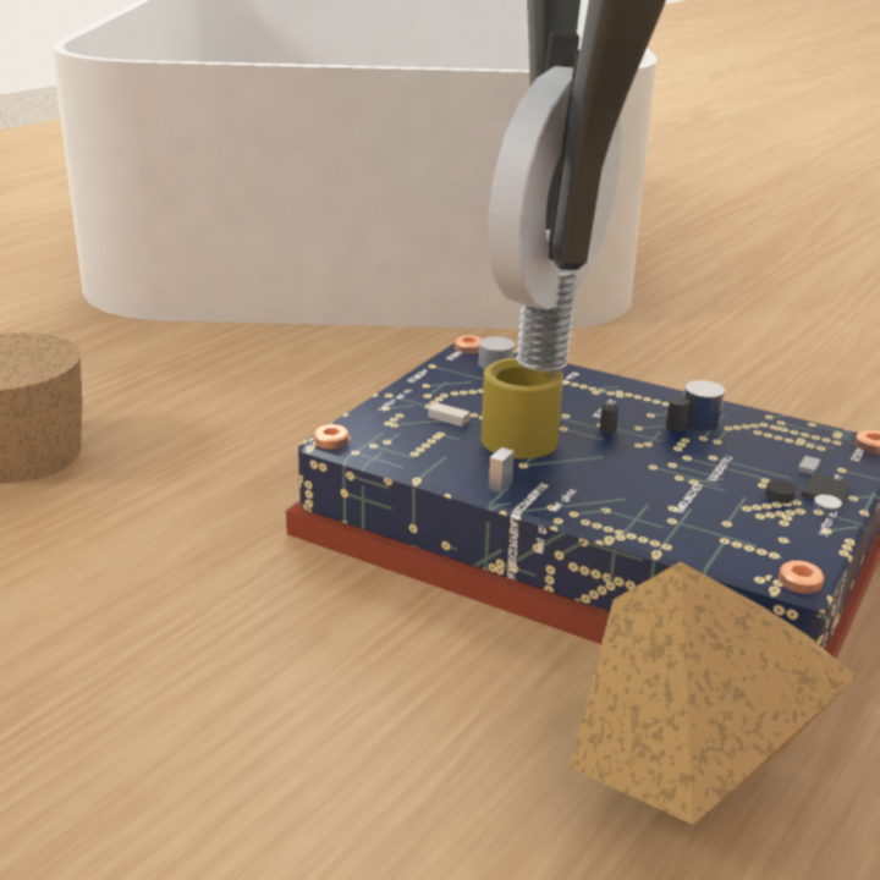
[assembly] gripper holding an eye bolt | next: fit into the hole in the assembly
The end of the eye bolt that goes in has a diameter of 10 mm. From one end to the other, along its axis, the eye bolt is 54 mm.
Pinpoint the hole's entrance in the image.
(523, 372)
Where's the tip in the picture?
(542, 362)
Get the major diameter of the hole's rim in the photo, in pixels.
54 px
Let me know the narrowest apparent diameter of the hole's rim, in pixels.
22 px
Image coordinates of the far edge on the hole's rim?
(524, 361)
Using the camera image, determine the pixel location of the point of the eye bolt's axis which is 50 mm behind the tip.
(568, 93)
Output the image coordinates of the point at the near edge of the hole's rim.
(522, 383)
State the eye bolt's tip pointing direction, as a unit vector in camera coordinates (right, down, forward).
[-0.05, 0.89, 0.46]
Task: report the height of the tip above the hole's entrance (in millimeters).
1.8 mm
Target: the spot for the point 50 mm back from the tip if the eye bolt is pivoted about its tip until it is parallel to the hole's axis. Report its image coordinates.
(560, 93)
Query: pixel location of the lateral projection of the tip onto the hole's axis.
(524, 363)
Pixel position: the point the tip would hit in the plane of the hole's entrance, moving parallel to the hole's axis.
(541, 371)
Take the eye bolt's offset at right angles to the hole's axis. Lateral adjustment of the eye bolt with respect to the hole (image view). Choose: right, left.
Left
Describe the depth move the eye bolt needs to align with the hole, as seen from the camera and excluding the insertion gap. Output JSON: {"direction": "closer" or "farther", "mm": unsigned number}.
{"direction": "closer", "mm": 1.2}
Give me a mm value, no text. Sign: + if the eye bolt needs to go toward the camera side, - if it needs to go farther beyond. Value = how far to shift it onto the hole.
1.2
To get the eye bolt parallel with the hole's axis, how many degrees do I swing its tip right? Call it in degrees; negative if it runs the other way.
+2
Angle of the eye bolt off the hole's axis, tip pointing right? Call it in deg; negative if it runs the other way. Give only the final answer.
-2
